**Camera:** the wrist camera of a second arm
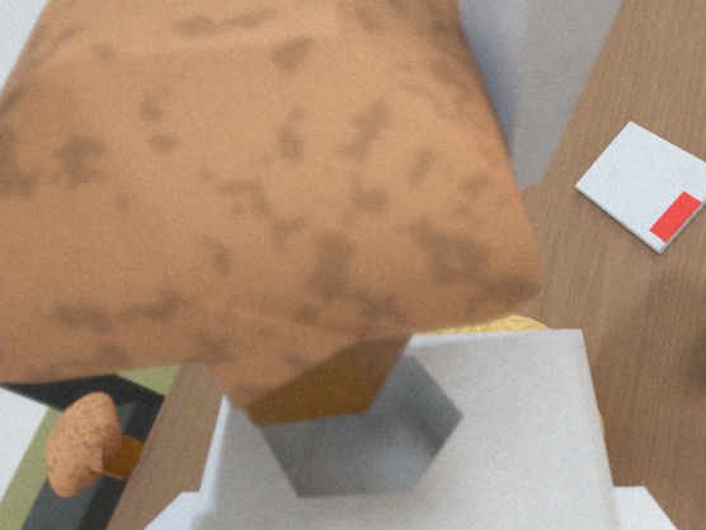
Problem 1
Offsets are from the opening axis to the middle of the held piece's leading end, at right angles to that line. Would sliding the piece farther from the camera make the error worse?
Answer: Yes
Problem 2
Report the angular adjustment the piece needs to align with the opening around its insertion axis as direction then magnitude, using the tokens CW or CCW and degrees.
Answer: CW 6
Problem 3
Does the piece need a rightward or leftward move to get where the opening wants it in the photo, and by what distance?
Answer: Rightward, 4.0 mm
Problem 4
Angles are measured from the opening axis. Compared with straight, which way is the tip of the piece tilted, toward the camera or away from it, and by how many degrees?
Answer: Away from the camera, 2°
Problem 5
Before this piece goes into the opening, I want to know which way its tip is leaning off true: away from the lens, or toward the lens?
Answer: Away from the lens
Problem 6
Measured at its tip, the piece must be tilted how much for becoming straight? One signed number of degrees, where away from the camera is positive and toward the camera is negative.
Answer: -2°
